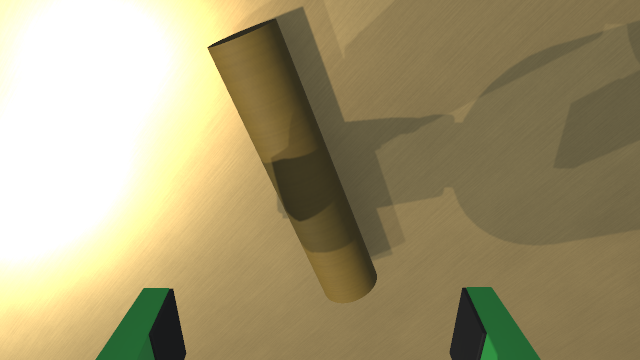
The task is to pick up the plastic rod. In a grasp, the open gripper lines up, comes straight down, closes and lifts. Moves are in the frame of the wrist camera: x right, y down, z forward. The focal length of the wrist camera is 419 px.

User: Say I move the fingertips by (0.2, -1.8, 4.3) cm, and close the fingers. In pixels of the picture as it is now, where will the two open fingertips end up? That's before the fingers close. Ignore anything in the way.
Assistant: (226, 231) and (423, 231)

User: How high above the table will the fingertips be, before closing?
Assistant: 0.9 cm

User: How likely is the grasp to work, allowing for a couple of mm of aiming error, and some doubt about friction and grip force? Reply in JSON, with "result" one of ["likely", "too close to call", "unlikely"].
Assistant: {"result": "likely"}
